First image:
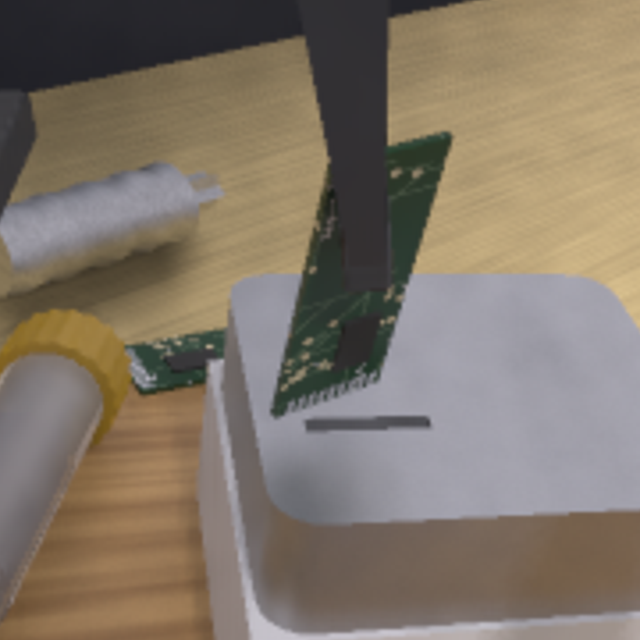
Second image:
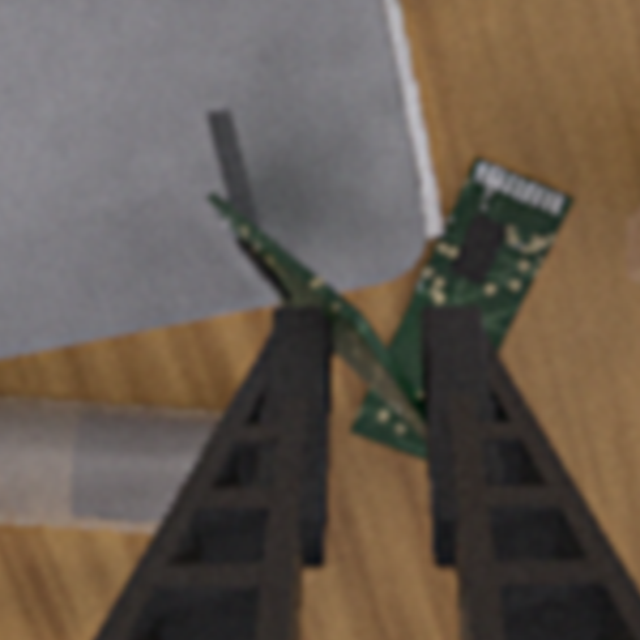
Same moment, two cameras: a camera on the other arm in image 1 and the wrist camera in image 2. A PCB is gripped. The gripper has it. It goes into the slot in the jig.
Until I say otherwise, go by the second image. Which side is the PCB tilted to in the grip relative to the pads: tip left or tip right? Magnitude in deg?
left, 21 degrees
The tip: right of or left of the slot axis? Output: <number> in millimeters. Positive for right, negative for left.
4.3
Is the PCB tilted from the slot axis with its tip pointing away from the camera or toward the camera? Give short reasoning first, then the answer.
Tip at [247, 248]
50 mm back along its center line: [363, 350]
If it were straight, that would be at [212, 392]
The difference has a component of 67.7 px toward the camera
At about 7.81 px/mm, that's 67.7 / 7.81 = 8.7 mm
Its tail end leans asin(8.7 / 50) = 10° that way, so its tip points away from the camera
=> away
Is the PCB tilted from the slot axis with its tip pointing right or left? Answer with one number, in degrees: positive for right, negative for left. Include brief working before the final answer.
Tip at [247, 248]
50 mm back along its center line: [363, 350]
If it were straight, that would be at [212, 392]
The difference has a component of 135.0 px right
At about 8.53 px/mm, that's 135.0 / 8.53 = 15.8 mm
Its tail end leans asin(15.8 / 50) = 18° that way, so its tip points left
=> -18
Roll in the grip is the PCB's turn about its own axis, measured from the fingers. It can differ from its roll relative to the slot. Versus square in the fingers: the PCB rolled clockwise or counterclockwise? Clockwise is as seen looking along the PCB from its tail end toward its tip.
counterclockwise
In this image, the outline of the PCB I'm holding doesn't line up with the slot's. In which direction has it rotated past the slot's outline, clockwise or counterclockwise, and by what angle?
Counterclockwise, 20°.
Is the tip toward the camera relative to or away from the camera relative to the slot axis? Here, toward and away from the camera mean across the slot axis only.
away
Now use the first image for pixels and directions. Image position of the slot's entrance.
[368, 423]
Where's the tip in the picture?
[325, 397]
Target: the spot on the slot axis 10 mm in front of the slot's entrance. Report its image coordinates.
[374, 375]
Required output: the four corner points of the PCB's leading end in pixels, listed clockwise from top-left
[270, 412], [374, 375], [378, 382], [273, 419]
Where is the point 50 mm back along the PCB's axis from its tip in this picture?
[376, 207]
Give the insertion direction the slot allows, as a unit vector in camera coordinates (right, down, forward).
[-0.14, 0.94, 0.31]
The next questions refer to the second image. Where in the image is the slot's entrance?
[236, 183]
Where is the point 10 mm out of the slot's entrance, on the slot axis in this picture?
[230, 203]
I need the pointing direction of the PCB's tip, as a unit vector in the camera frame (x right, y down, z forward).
[-0.36, -0.24, 0.90]
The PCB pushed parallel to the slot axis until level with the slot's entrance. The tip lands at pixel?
[251, 235]
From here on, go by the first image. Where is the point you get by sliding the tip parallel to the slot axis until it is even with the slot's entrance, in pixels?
[321, 425]
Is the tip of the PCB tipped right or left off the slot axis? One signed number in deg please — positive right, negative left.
-5
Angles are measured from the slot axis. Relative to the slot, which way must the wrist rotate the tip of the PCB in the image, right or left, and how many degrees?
Right, 5 degrees
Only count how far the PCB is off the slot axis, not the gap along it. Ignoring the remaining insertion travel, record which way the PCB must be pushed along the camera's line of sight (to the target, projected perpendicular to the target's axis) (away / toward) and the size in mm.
Away, 2.4 mm
